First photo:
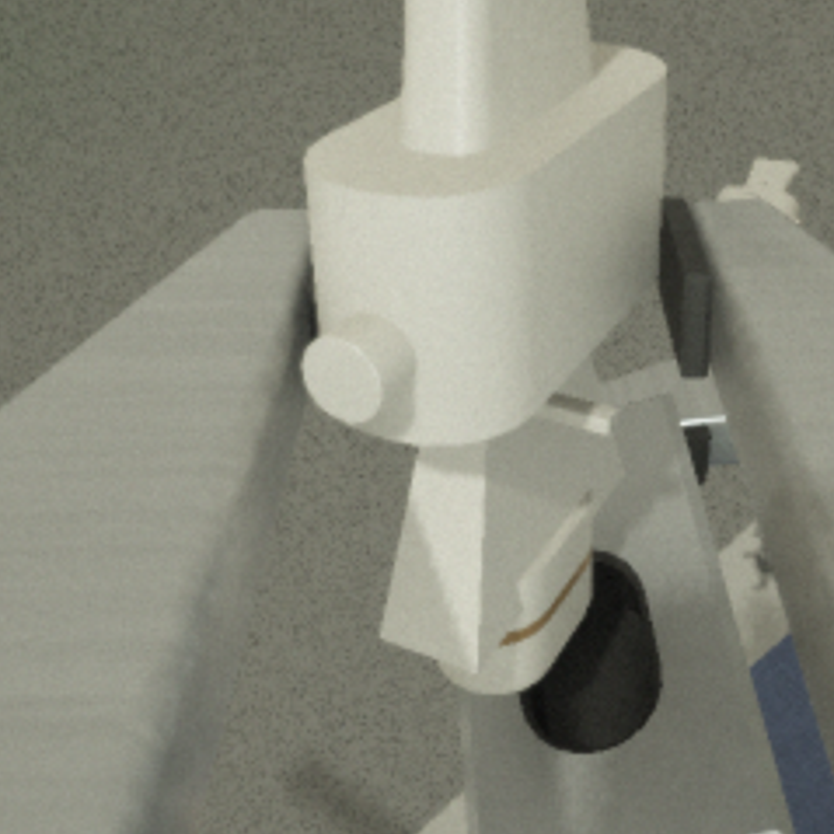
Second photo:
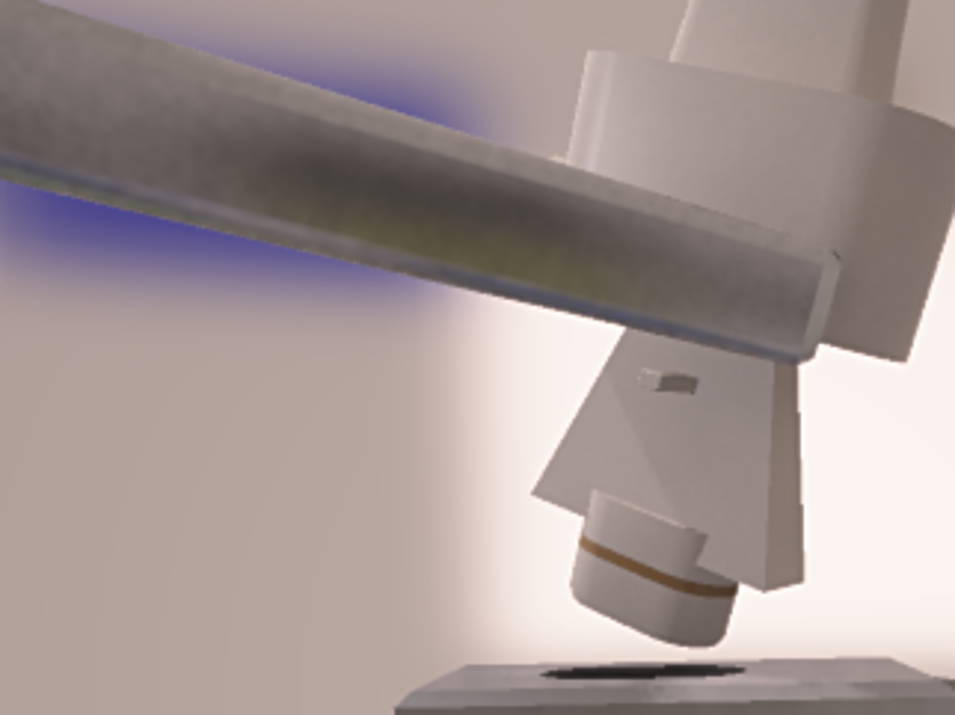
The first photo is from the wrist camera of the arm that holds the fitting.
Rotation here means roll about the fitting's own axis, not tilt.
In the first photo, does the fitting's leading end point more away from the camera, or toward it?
Away
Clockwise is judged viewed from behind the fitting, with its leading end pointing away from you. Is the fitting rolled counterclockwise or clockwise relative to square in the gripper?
Clockwise
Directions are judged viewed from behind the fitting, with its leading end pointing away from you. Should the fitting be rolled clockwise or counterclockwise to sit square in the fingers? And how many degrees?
28.5° counterclockwise
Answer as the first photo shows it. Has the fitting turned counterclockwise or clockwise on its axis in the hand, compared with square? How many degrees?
28.5° clockwise
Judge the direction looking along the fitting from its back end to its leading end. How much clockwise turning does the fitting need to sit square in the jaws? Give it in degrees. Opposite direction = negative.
-28.5
